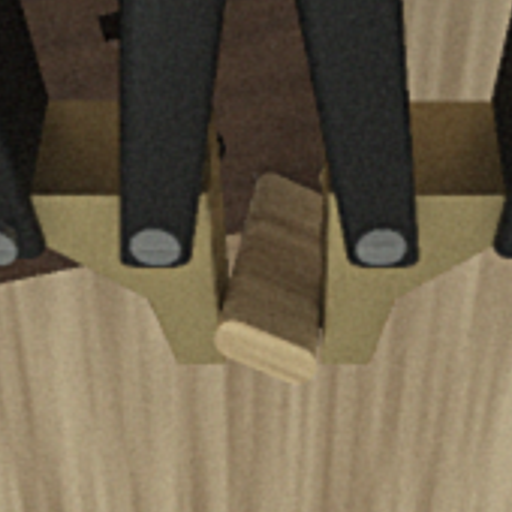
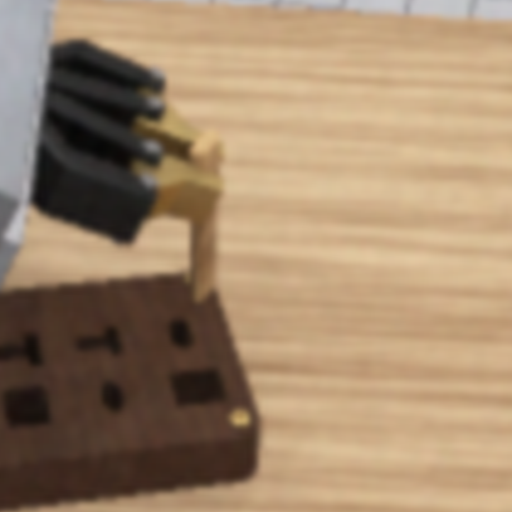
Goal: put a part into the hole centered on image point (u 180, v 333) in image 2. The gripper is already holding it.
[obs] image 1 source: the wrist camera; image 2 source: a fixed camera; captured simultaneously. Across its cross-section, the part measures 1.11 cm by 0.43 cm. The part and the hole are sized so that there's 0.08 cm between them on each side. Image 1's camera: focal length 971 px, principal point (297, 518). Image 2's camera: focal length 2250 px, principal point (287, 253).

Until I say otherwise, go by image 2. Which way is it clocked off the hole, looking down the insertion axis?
Clockwise
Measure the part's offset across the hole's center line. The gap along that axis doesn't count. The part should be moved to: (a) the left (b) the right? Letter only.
a
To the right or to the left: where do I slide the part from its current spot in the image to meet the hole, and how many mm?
To the left, 5.5 mm
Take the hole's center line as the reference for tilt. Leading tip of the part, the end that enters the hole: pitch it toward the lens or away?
Toward the lens
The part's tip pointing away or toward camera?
away
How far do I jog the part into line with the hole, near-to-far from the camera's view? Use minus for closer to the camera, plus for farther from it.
-15.8 mm
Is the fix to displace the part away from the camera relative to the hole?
No
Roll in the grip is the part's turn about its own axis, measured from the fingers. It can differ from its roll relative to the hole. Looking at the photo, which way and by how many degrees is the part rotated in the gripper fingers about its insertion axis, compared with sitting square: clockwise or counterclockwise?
clockwise, 24°
